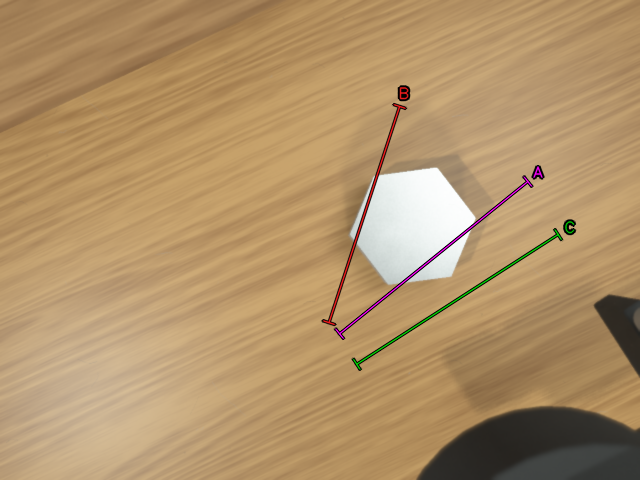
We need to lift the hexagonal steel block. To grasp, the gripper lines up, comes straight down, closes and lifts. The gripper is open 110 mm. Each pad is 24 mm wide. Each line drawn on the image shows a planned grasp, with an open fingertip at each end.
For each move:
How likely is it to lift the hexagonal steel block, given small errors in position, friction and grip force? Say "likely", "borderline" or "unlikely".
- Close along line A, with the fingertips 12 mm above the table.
likely
